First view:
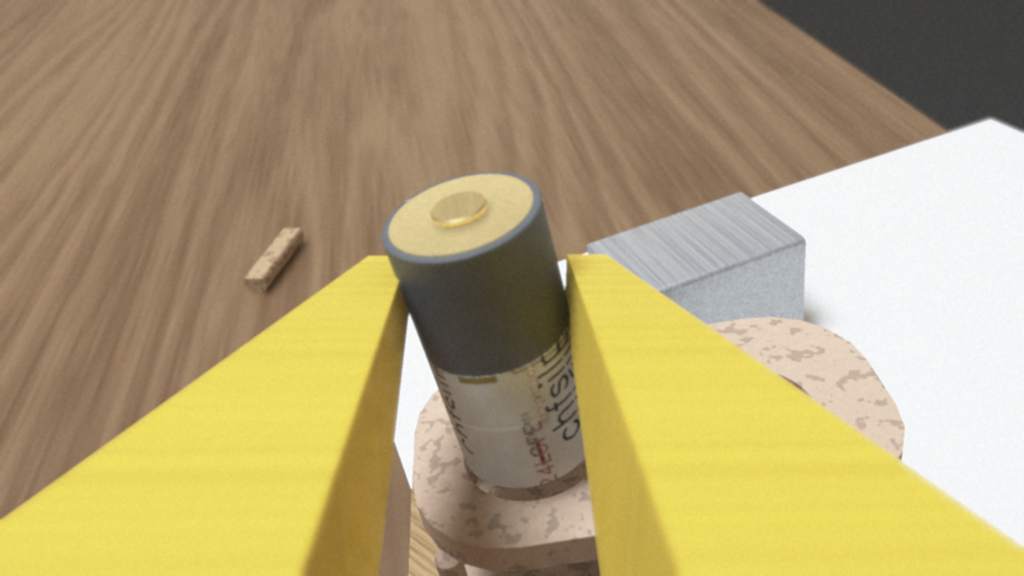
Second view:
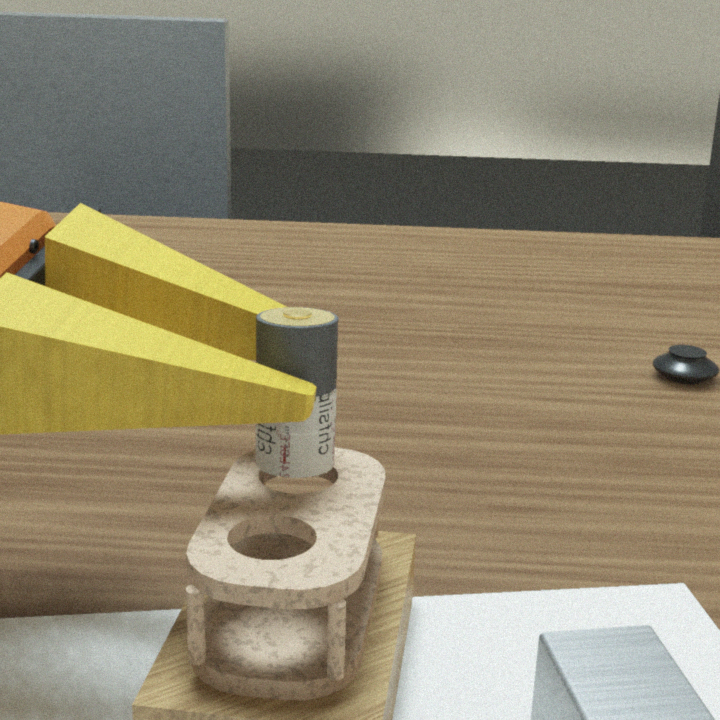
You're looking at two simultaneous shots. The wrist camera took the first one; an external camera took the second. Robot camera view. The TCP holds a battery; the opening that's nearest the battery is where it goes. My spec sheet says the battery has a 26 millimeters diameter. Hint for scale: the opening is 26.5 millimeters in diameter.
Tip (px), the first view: (529, 435)
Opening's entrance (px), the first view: (530, 447)
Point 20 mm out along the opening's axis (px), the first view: (514, 368)
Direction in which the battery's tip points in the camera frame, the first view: [0.24, 0.79, 0.56]
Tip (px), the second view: (295, 463)
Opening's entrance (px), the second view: (298, 474)
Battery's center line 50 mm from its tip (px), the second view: (297, 316)
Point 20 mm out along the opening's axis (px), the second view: (298, 419)
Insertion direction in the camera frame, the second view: [-0.03, 0.94, 0.35]
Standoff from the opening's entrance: 4.2 mm
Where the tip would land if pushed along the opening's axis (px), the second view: (295, 475)
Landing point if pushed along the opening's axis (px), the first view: (533, 451)

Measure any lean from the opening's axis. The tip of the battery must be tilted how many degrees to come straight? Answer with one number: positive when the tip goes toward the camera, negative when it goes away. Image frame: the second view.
-4°

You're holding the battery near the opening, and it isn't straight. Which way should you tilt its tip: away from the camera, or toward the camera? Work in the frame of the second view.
away

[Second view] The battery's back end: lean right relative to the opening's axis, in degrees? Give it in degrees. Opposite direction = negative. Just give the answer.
0

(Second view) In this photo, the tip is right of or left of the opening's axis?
Left

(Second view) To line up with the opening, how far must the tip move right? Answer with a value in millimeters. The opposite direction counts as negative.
1.1
